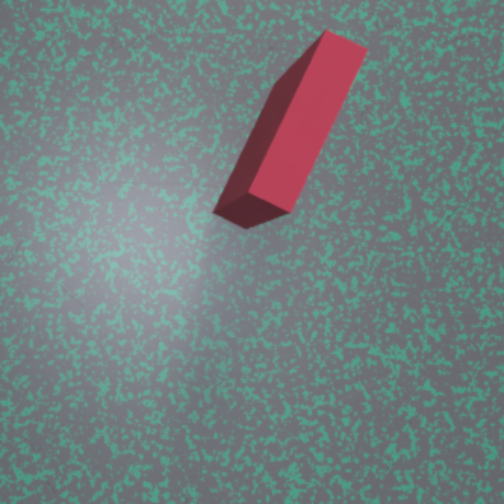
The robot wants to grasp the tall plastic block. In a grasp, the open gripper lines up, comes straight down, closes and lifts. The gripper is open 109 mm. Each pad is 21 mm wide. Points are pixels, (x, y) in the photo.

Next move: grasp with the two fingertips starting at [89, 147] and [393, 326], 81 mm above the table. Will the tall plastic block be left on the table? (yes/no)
yes
